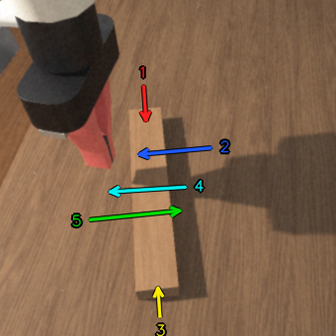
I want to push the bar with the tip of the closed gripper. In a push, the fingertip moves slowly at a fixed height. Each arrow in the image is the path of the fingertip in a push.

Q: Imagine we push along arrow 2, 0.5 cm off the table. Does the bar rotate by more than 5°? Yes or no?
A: Yes
